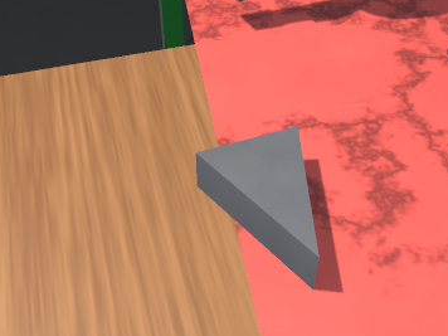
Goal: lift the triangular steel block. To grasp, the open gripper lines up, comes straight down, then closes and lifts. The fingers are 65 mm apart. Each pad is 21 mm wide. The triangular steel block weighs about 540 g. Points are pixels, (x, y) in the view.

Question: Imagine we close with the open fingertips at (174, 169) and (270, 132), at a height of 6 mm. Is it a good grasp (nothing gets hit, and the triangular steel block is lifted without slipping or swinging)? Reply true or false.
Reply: false
